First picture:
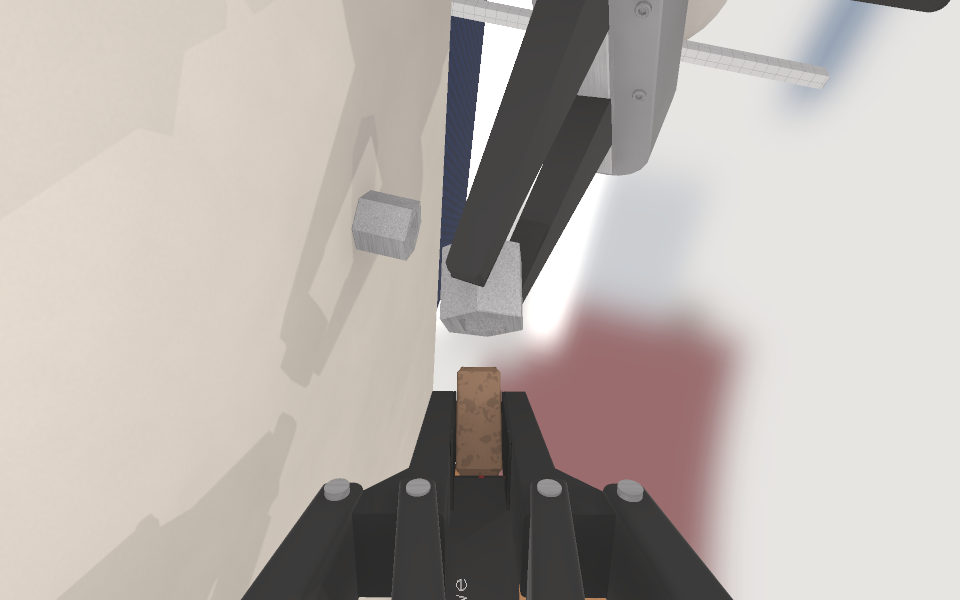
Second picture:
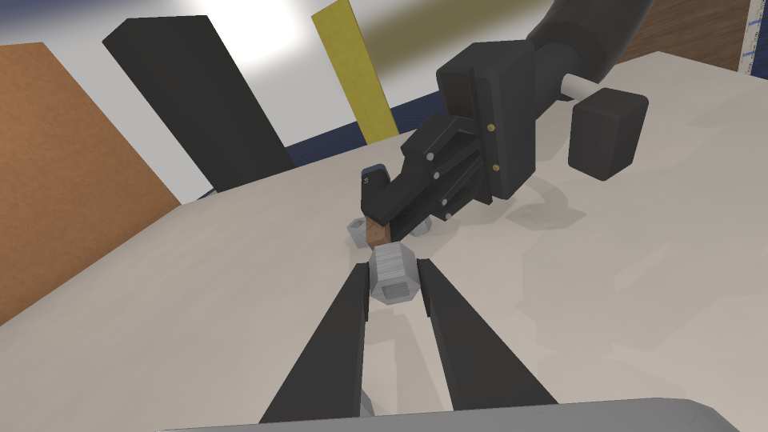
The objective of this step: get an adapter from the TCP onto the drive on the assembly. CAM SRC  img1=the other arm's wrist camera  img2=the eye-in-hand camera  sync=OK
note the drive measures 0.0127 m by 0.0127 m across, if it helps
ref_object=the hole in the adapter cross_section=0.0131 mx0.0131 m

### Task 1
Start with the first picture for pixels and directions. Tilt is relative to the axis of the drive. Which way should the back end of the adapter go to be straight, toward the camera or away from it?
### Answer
Away from the camera, by 3°.

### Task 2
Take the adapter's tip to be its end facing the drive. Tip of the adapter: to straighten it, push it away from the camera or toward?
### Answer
Toward

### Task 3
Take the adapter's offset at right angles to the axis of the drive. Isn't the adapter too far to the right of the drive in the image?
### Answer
Yes

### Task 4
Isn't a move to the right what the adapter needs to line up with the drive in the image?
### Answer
No

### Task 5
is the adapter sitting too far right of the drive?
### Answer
yes

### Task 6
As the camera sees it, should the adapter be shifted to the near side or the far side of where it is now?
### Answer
the far side

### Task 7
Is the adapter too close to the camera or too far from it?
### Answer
Too close

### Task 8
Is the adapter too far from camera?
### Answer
No
